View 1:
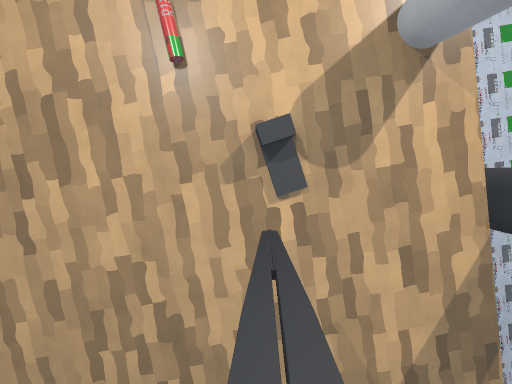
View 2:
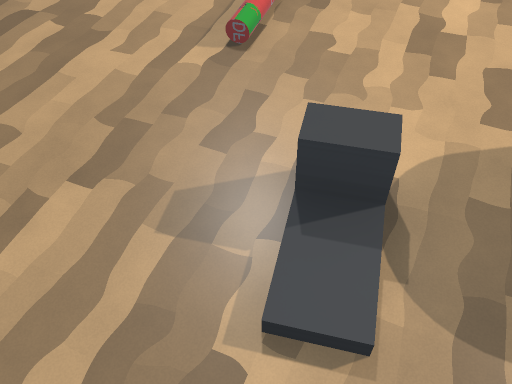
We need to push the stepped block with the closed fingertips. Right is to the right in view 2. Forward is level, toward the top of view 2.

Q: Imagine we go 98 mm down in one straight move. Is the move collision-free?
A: Yes
